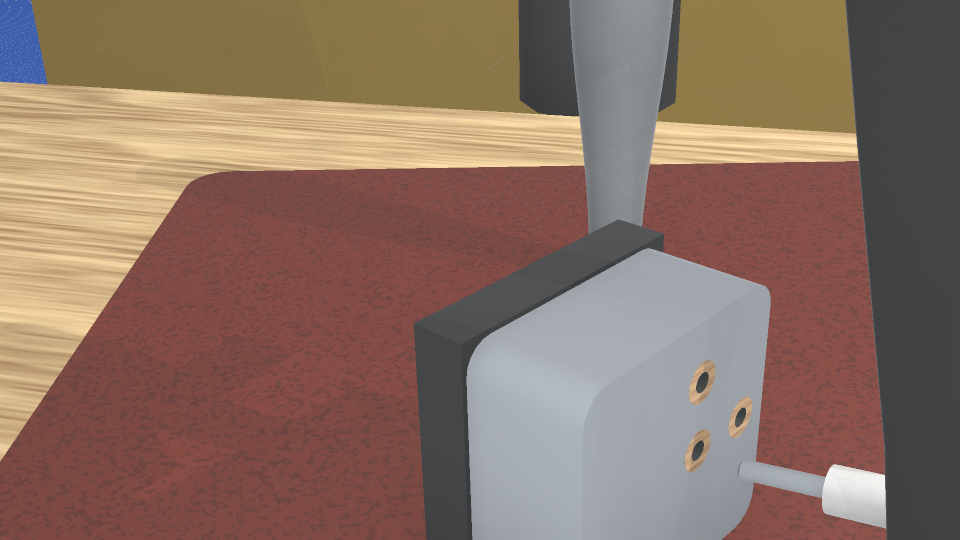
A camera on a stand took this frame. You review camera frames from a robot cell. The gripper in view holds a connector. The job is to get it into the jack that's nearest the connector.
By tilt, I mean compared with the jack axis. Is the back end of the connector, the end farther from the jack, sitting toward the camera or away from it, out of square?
Away from it
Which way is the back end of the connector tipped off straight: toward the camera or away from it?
The back end is tipped away from the camera.
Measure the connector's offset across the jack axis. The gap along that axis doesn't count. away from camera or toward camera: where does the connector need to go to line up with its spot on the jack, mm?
toward camera, 0.9 mm
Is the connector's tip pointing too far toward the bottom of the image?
Yes
